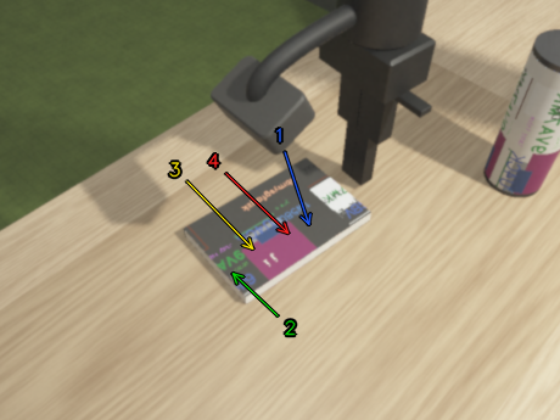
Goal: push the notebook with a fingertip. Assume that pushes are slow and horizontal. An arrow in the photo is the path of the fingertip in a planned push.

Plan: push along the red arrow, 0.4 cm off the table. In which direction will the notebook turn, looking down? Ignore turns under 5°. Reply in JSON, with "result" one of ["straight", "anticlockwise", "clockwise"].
{"result": "straight"}
